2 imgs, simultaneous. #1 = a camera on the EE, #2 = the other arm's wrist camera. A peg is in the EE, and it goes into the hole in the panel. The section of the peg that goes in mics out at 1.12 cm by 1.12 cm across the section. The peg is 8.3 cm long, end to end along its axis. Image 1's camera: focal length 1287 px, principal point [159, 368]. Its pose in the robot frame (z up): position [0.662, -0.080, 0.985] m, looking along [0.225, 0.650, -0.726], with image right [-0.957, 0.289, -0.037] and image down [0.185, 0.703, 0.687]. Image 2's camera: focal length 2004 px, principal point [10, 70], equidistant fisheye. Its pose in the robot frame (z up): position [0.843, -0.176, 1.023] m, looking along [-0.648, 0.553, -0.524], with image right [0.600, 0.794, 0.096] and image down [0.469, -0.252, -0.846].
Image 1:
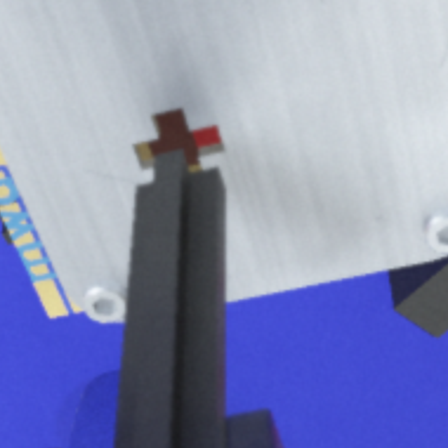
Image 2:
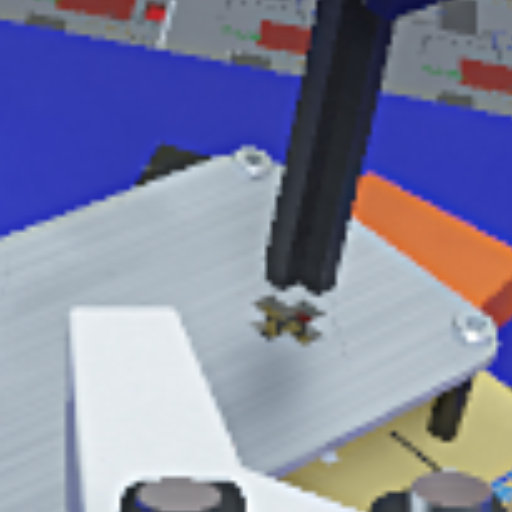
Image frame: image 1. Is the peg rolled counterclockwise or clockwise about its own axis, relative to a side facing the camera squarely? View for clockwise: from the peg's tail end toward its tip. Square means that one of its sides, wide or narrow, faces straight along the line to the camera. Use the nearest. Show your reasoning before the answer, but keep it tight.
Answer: Across its tip, its midline runs from [140, 196] to [222, 177]
Square to the camera, that would run from [137, 185] to [223, 189]
So it's rolled about 19° counterclockwise
Answer: counterclockwise
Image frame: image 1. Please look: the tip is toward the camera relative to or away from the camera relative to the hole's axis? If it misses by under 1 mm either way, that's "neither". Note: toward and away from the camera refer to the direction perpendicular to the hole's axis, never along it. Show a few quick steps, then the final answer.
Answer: Image 1: tip at [180, 187], hole at [178, 147]
Image 2: tip at [299, 273], hole at [287, 319]
Let g be the gap along the axis, d the offset away from image 1's camera, and s the offset to the right in image 1
s ≈ 0.5 mm
In image 1 it looks 5.0 mm out along the axis: 0.55 g + 0.83 d = 5.0
In image 2 it looks 7.0 mm out along the axis: 0.79 g + 0.33 d + 0.51 s = 7.0
Solving: g = 8.3 mm, d = 0.5 mm
Answer: neither
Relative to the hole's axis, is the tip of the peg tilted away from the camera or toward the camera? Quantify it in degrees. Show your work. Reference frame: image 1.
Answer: If it were straight, the peg would be seen about 35° from end-on
It's seen about 35° from end-on
Its tail end leans 35 - 35 = 0°
Answer: 0 degrees
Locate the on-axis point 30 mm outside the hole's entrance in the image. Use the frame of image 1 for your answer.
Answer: [172, 291]
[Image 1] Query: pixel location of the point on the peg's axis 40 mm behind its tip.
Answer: [171, 404]
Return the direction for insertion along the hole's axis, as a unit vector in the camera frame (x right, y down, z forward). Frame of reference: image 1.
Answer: [0.04, -0.69, 0.73]
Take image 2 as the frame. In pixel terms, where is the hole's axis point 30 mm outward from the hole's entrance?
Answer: [324, 155]
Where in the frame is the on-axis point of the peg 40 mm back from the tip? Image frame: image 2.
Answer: [349, 42]
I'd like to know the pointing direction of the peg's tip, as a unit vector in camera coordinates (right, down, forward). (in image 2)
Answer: [-0.10, 0.85, 0.52]
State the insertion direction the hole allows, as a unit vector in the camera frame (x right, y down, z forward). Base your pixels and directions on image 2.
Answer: [-0.10, 0.85, 0.52]
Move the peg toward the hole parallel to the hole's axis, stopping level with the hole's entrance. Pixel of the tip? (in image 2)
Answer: [289, 317]
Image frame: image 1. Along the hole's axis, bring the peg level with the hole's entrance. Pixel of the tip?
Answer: [182, 151]
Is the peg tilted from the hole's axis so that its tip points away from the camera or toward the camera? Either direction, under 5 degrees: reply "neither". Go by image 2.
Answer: neither
